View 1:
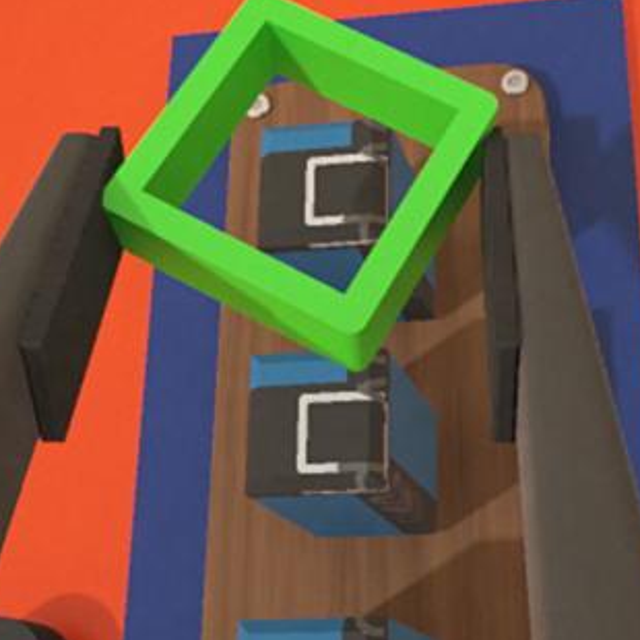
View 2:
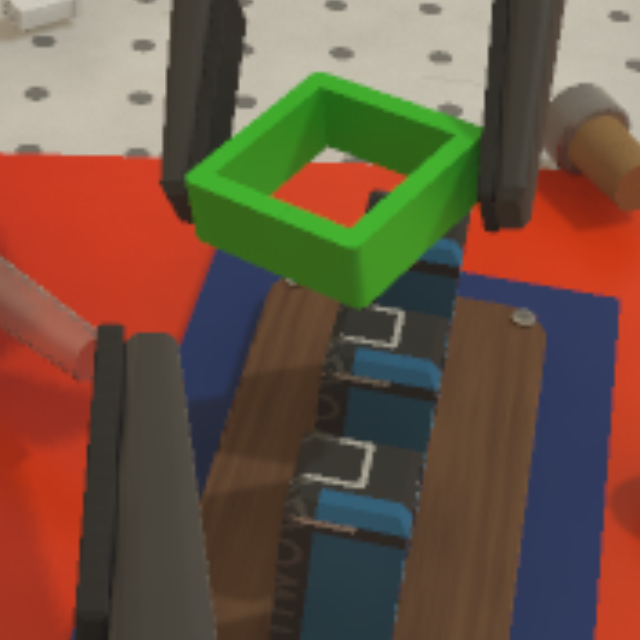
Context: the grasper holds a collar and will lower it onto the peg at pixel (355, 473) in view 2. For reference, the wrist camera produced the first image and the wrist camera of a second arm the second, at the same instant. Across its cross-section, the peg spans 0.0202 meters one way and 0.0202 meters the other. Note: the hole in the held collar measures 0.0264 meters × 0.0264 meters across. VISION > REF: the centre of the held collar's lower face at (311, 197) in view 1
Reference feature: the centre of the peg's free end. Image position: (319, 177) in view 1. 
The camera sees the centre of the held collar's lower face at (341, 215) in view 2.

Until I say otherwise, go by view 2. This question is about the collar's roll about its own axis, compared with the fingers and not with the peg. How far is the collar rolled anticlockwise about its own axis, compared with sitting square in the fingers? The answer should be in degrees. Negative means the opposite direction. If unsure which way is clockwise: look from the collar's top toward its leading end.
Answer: -29
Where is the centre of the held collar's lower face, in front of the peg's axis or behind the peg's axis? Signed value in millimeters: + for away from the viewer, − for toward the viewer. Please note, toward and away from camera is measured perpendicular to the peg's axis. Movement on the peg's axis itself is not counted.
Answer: 19.5
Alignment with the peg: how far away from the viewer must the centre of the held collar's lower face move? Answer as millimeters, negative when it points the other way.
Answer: -19.5
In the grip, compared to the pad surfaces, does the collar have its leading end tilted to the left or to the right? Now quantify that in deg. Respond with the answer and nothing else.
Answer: 0 deg
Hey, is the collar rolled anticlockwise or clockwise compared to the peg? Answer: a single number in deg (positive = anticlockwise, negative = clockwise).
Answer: -29
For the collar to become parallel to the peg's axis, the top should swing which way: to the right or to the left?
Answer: Right
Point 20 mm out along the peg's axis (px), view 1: (283, 121)
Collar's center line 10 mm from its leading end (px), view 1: (304, 157)
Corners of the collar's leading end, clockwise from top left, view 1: (266, 40), (498, 149), (362, 377), (116, 247)
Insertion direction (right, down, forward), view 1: [0.18, 0.41, 0.90]
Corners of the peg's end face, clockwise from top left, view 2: (315, 432), (412, 450), (398, 517), (297, 498)
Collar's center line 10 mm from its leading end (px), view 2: (335, 164)
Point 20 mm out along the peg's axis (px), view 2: (369, 379)
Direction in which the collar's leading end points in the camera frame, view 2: [0.15, 0.73, 0.66]
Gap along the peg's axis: 36.5 mm
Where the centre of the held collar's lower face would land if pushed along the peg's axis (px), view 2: (321, 390)
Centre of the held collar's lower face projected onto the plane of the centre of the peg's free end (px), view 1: (375, 291)
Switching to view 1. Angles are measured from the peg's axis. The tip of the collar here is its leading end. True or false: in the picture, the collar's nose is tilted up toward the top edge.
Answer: False
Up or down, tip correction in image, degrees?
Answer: Up 5°
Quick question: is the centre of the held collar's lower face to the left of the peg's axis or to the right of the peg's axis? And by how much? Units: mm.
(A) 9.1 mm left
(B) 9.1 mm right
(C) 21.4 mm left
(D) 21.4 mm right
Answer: B
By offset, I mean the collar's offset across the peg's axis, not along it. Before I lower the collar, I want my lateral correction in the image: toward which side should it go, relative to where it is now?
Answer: The left.
